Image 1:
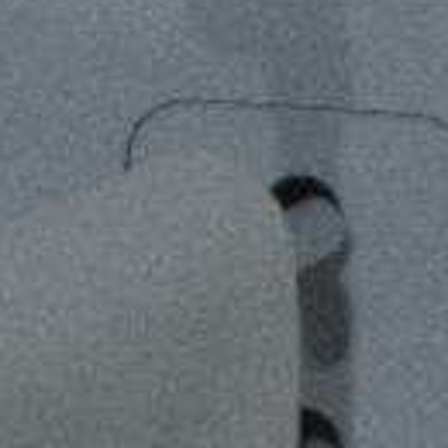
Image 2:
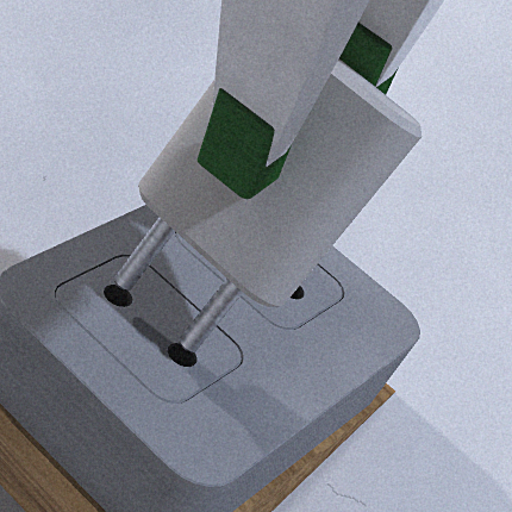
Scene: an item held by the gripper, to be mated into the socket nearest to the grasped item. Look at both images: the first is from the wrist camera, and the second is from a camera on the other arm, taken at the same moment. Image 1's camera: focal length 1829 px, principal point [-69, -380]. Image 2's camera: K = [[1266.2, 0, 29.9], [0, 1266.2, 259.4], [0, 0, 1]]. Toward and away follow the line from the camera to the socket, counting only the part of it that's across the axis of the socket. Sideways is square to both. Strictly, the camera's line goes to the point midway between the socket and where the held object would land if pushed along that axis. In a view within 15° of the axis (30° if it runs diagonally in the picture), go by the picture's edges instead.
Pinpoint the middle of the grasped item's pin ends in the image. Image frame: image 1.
[322, 345]

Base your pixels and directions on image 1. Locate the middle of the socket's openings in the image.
[302, 329]

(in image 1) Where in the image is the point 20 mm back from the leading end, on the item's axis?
[205, 426]

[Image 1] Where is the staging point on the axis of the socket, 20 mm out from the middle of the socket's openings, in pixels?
[283, 430]

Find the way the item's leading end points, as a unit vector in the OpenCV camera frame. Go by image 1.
[0.59, 0.03, 0.81]

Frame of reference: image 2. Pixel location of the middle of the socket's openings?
[149, 324]

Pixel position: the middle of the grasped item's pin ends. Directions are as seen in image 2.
[153, 315]

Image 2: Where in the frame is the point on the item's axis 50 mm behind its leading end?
[303, 122]

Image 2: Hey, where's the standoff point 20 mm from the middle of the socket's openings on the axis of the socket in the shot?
[186, 257]

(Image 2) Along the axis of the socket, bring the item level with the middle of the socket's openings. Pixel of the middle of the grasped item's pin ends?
[145, 329]

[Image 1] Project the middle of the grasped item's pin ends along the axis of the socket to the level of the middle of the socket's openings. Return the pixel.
[325, 326]

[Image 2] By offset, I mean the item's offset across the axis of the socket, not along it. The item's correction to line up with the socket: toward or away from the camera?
Away

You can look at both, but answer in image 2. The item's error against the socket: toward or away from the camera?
Toward

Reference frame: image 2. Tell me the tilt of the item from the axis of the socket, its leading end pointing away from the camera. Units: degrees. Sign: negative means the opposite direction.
-19

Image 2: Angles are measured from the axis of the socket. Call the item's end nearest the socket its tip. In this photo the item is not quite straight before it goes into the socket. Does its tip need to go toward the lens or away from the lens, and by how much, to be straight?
Away from the lens, 19°

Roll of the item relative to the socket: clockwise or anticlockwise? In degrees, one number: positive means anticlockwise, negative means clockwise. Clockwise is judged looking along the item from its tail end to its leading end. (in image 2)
+1

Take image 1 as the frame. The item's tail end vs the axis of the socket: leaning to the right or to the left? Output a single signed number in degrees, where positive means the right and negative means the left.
-21
